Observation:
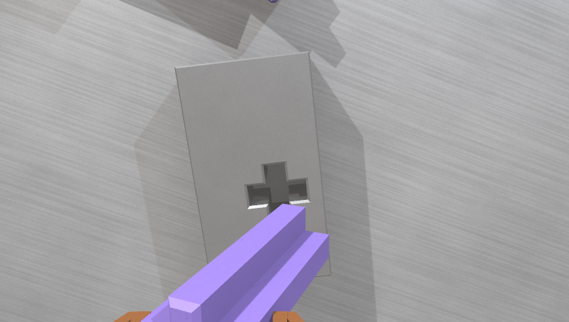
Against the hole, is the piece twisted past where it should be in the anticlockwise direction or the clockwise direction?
clockwise
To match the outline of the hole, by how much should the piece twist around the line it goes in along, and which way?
Anticlockwise, 7°.
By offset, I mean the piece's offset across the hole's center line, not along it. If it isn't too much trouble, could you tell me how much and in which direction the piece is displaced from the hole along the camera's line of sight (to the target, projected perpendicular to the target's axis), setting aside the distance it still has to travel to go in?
1.6 mm away from the camera
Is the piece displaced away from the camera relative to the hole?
Yes
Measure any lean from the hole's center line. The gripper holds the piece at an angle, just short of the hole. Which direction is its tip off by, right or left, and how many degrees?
Right, 23 degrees
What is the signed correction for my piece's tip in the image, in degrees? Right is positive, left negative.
-23°
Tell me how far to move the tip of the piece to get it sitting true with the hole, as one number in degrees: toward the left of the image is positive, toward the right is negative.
23°
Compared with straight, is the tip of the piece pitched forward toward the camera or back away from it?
The tip is pitched forward toward the camera.
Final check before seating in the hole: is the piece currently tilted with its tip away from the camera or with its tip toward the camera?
It is tilted with its tip 2° toward the camera.
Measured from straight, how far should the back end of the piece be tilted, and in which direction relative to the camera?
2°, toward the camera
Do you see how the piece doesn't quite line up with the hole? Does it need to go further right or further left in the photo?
It needs to go further left.
